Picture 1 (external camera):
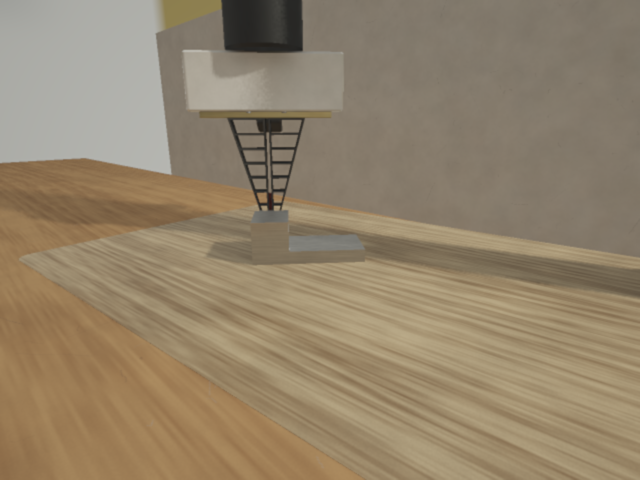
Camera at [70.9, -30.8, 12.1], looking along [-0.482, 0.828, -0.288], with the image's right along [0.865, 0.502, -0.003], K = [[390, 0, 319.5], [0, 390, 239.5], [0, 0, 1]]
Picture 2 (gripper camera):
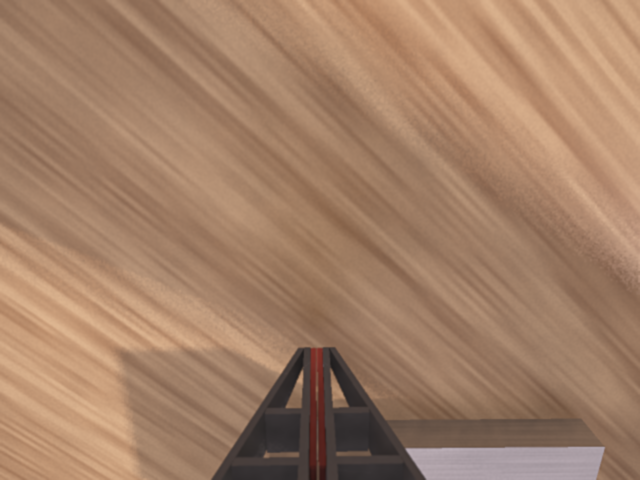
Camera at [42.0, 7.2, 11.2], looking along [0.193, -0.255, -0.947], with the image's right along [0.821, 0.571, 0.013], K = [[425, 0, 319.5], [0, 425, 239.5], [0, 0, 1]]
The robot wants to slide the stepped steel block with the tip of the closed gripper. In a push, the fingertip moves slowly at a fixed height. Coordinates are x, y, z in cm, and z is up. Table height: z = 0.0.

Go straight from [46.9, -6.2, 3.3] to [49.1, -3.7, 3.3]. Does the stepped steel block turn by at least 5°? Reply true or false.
false
